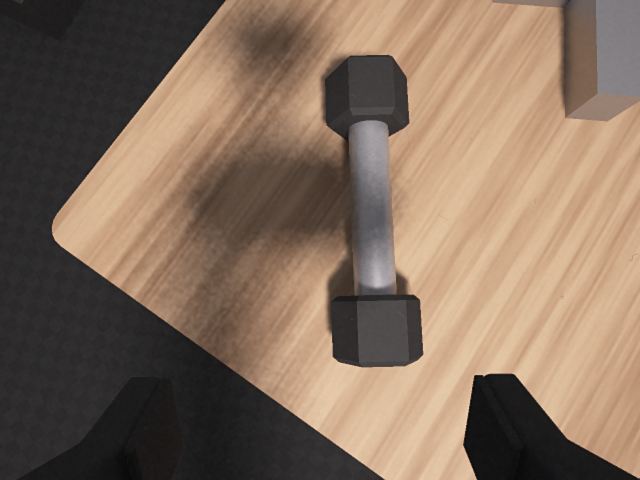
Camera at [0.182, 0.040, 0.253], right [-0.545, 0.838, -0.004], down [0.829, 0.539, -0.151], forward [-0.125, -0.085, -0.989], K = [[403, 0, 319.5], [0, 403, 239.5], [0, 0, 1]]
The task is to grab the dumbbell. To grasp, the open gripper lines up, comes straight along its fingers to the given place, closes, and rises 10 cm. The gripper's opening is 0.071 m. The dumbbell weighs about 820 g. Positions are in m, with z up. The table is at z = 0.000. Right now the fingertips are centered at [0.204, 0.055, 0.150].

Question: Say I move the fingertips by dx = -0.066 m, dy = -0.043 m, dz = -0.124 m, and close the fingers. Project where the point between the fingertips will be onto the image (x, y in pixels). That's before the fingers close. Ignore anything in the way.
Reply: [321, 211]

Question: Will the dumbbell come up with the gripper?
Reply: No.

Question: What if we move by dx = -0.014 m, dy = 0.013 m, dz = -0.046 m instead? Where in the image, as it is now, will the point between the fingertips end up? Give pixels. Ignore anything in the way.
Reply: [373, 363]

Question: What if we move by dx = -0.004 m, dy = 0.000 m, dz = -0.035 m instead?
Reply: [328, 372]
